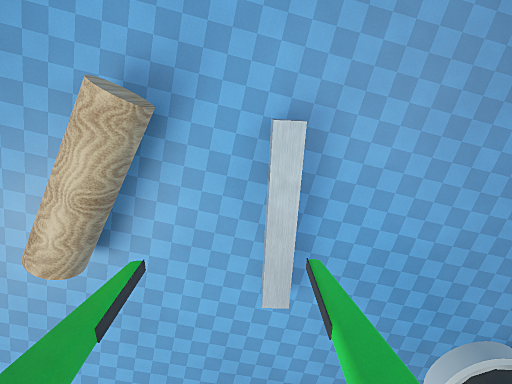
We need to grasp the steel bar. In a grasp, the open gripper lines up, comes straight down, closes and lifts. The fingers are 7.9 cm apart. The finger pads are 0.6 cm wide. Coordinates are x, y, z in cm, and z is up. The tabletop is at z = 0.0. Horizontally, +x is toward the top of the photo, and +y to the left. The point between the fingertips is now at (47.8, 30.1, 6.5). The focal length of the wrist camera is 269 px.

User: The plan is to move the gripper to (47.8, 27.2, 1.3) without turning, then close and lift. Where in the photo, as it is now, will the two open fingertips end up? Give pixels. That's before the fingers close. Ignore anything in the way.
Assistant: (217, 220) and (333, 219)

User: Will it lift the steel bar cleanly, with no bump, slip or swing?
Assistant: Yes

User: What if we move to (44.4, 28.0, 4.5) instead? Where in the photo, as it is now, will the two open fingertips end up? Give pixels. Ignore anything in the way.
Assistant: (201, 294) and (331, 292)

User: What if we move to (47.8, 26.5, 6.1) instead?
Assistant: (220, 259) and (375, 257)

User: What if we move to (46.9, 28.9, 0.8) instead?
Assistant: (194, 229) and (306, 228)
